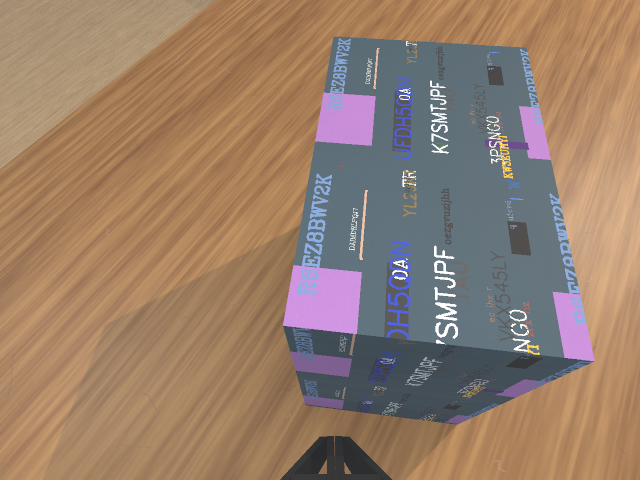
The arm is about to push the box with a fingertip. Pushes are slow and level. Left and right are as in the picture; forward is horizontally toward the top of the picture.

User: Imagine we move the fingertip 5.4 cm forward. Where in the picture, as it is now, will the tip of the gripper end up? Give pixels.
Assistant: (331, 241)

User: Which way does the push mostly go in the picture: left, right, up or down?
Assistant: up

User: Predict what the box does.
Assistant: It slides, and turns clockwise by about 20° (seen from above).

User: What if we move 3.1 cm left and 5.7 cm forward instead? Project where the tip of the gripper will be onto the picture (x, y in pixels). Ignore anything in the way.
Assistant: (228, 235)

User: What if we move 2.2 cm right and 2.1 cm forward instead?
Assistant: (420, 353)

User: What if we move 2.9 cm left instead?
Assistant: (209, 447)

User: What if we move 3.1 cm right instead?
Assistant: (471, 446)

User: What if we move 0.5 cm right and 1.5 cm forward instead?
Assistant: (353, 380)

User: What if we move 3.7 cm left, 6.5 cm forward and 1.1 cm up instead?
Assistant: (202, 191)

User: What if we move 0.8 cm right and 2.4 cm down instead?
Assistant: (361, 453)
